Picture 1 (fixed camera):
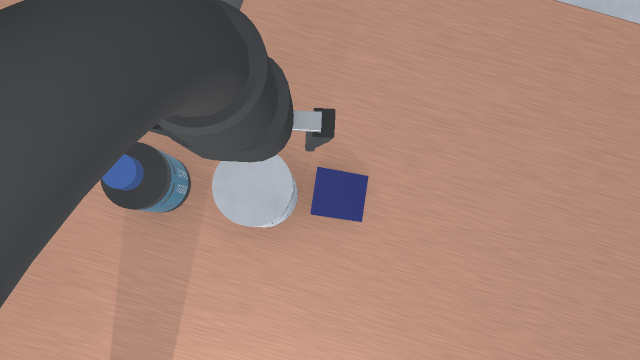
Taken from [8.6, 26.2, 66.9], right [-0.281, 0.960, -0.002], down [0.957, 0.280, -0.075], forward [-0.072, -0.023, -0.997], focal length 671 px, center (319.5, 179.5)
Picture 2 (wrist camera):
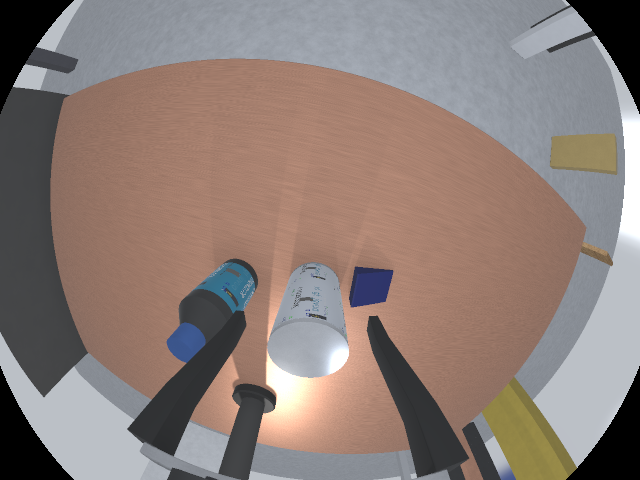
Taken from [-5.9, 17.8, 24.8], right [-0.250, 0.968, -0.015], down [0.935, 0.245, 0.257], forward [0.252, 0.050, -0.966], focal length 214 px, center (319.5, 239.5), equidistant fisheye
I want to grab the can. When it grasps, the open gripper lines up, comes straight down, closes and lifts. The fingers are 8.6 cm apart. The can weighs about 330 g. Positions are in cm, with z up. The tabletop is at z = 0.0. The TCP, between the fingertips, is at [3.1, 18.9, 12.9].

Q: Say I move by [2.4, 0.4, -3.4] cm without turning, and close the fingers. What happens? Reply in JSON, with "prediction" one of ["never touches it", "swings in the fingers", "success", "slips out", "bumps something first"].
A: {"prediction": "success"}

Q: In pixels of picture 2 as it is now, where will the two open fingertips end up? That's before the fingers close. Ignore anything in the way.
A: [259, 318] and [356, 321]

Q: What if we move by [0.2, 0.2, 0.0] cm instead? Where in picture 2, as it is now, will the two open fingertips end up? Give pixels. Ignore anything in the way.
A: [248, 321] and [369, 326]

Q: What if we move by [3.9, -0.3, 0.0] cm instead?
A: [239, 352] and [346, 360]

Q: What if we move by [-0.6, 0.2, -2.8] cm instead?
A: [259, 294] and [366, 297]

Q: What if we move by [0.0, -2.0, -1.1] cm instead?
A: [226, 302] and [339, 309]
